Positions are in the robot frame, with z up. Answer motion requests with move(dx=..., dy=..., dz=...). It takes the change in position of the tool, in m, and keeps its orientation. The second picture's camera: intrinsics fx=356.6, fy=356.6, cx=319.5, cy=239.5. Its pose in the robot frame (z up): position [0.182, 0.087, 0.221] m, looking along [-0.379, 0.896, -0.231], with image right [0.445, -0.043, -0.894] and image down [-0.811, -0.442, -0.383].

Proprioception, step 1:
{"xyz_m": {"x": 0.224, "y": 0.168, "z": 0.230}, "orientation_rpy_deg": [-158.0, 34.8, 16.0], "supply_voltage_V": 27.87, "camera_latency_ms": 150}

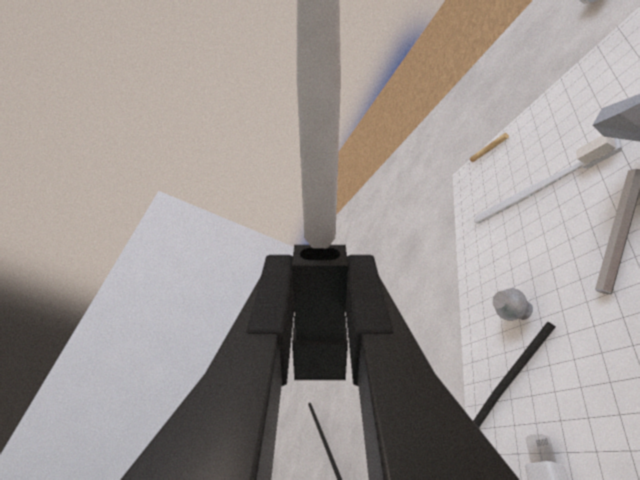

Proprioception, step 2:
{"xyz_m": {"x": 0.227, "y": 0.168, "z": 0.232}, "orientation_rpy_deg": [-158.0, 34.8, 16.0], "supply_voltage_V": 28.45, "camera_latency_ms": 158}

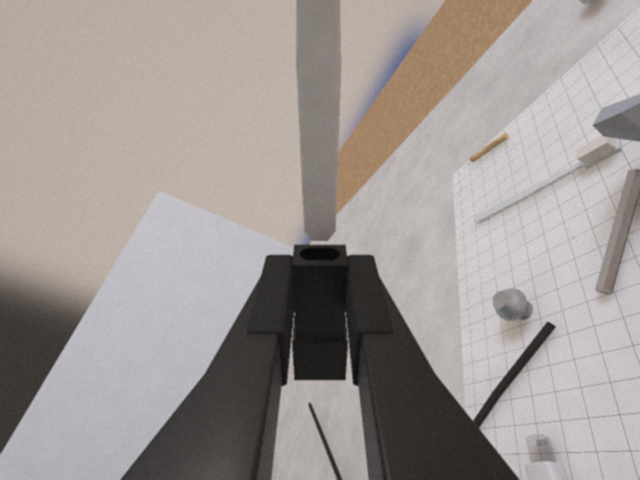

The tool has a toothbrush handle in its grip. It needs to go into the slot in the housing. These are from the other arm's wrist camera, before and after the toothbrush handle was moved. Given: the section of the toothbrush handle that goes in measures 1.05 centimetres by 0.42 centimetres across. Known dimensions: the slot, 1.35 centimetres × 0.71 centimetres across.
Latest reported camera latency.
158 ms
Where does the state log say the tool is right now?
{"x": 0.227, "y": 0.168, "z": 0.232}
